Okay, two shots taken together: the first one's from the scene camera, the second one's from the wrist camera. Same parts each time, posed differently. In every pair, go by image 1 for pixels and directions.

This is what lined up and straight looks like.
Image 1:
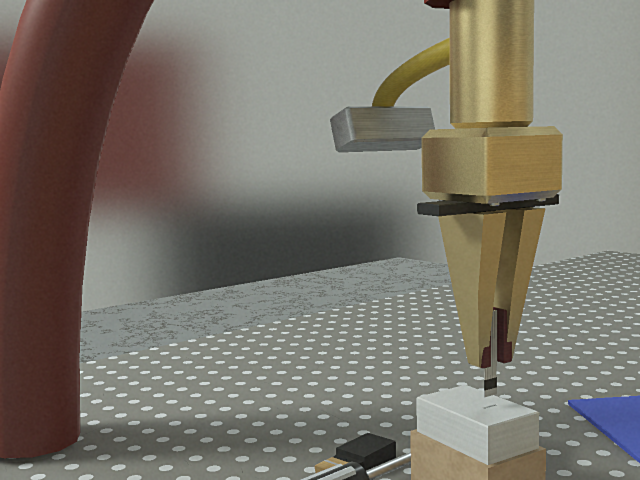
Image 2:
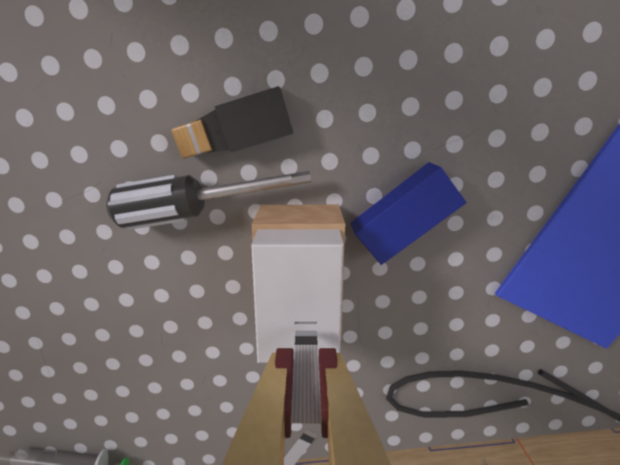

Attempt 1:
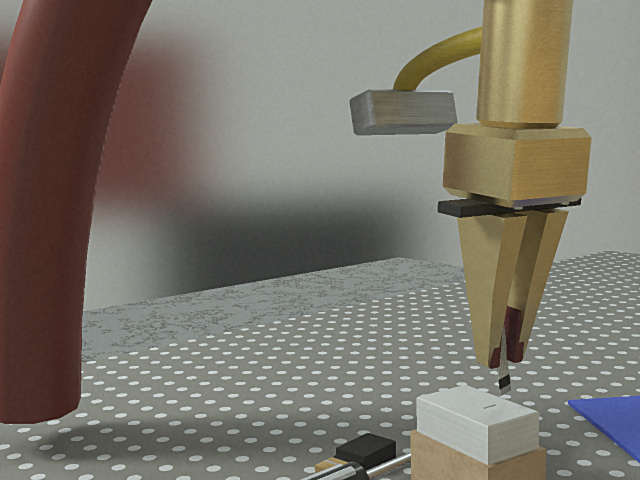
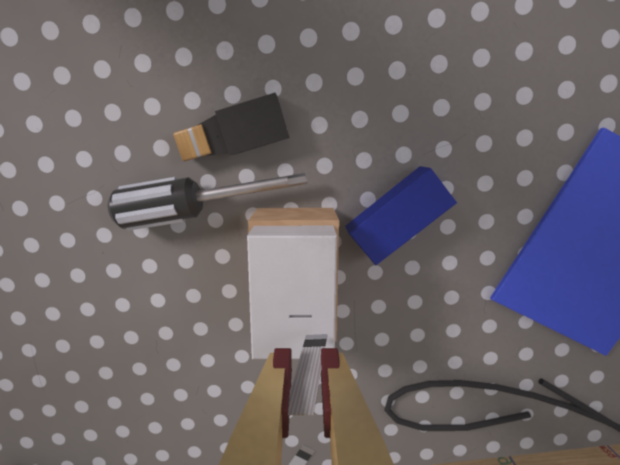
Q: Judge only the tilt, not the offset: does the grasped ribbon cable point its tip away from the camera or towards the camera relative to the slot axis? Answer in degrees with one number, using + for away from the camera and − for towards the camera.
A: 6
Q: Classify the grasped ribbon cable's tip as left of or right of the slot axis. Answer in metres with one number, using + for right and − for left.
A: 0.0084
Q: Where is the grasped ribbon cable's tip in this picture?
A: (505, 393)
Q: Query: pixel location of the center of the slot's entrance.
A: (490, 406)
